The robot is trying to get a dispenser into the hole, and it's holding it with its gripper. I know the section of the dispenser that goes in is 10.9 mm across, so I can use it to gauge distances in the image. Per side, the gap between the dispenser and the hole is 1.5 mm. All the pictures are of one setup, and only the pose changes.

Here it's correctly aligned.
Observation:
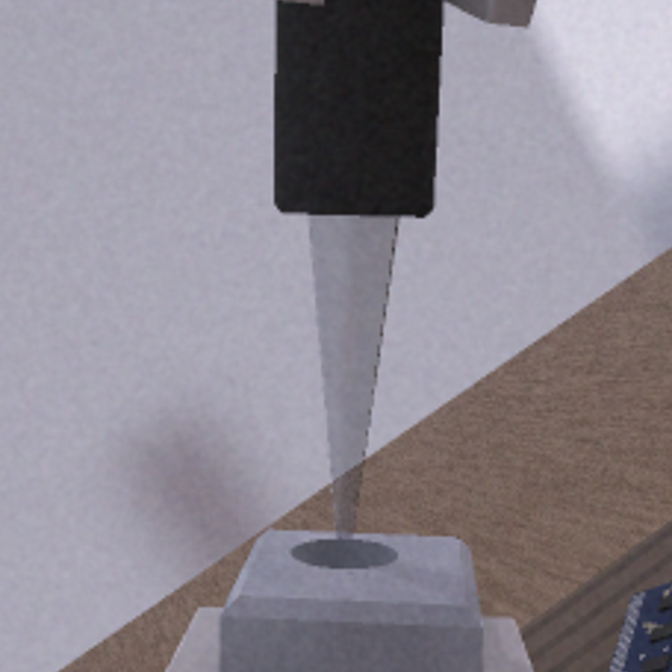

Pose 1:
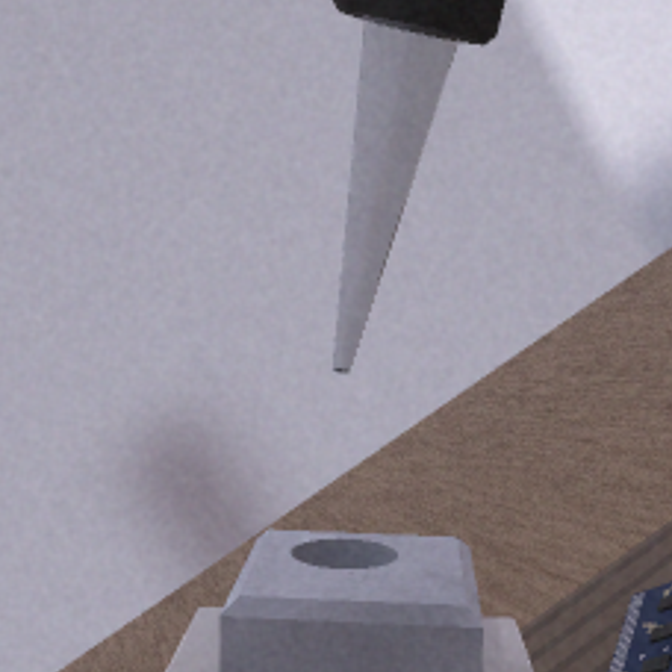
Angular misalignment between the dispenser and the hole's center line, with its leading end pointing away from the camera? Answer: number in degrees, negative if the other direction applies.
6
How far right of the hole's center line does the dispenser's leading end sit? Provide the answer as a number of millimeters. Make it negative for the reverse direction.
-1
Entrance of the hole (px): (344,553)
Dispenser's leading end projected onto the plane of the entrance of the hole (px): (336,547)
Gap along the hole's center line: 23 mm

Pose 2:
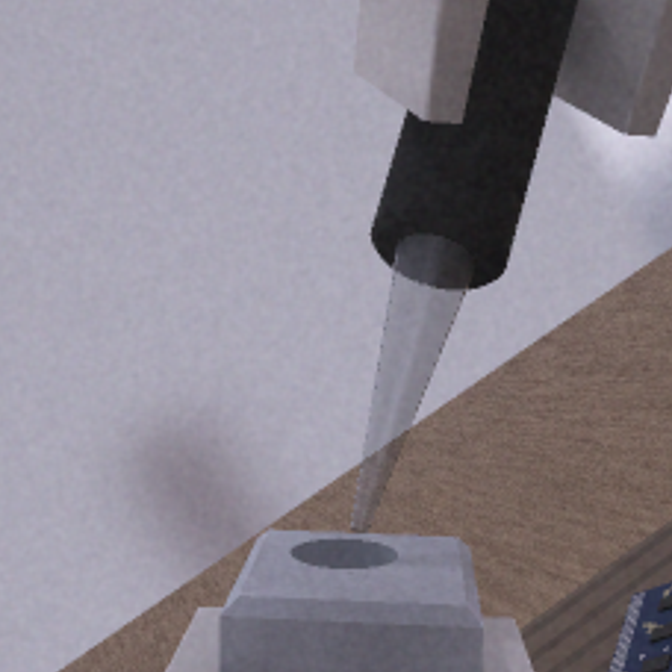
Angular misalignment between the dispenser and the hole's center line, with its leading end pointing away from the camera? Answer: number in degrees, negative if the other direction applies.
-30
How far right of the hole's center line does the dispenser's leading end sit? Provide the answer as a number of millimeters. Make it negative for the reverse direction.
2
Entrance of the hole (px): (344,553)
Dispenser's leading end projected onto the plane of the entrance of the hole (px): (357,558)
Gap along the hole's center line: 4 mm

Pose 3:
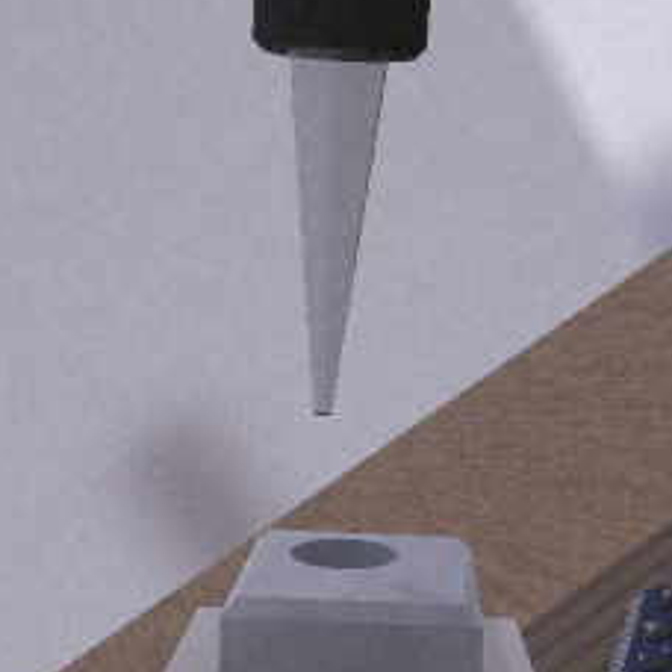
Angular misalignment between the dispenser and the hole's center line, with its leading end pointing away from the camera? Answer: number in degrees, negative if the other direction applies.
2
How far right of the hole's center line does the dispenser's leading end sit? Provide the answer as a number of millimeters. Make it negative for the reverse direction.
-3
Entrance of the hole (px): (344,553)
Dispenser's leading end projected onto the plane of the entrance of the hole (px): (318,563)
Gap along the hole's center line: 19 mm

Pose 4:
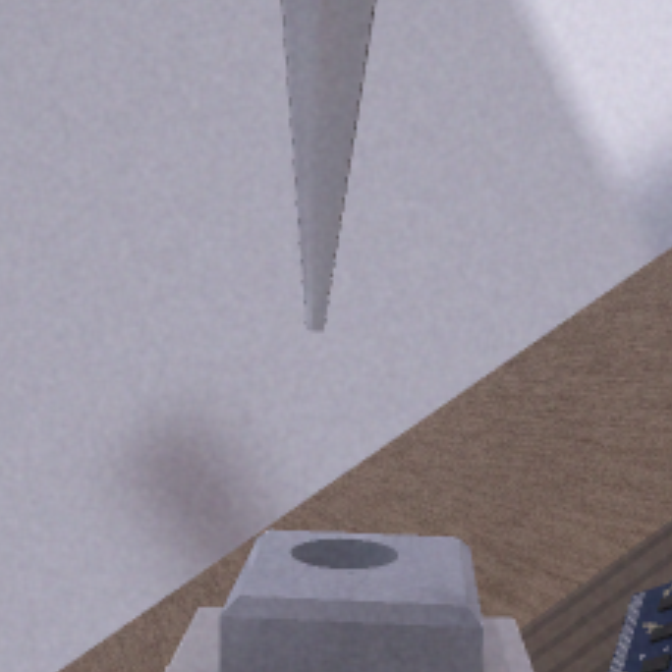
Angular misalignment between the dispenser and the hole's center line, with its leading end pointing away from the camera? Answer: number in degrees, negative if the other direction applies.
13
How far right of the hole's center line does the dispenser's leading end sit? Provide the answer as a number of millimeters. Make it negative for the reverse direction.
-4
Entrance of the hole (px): (344,553)
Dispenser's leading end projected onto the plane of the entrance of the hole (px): (310,554)
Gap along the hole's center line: 28 mm

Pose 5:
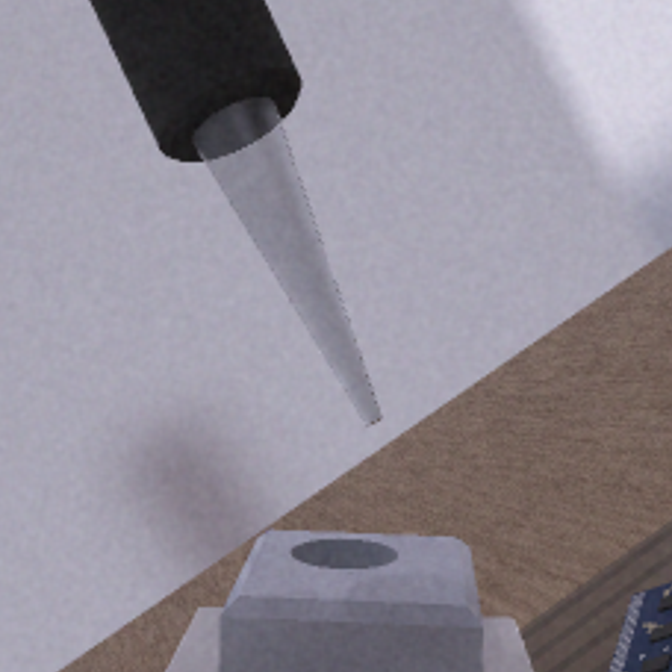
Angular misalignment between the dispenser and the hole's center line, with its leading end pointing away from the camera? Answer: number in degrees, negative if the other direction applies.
-16
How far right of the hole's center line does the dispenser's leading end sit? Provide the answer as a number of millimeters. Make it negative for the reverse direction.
3
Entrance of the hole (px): (344,553)
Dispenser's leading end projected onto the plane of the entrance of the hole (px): (369,565)
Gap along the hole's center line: 18 mm

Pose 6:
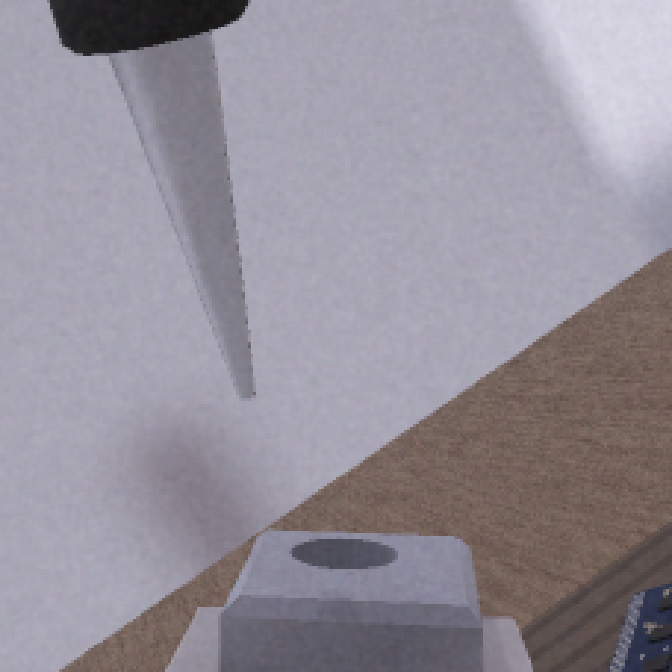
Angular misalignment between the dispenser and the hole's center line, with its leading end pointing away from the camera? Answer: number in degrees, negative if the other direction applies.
16
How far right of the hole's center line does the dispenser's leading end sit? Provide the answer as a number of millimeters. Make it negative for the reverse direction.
-12
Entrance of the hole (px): (344,553)
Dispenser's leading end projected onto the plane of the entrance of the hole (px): (246,565)
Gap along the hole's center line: 21 mm

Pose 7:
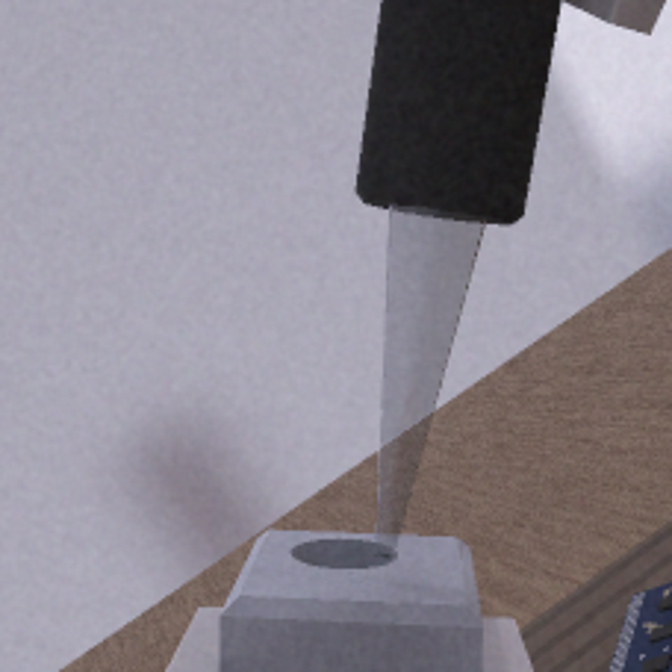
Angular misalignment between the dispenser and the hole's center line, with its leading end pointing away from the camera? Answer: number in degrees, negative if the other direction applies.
-3
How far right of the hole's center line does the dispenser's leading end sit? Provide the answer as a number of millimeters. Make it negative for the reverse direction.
5
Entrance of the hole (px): (344,553)
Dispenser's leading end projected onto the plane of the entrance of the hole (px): (383,579)
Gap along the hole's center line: 3 mm
